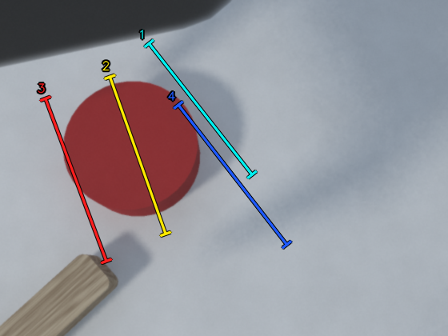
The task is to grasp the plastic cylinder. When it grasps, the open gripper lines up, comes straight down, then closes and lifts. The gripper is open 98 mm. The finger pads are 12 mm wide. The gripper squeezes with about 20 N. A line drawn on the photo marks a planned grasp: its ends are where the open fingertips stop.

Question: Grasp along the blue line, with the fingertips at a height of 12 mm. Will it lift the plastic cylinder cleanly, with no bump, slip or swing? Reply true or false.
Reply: false
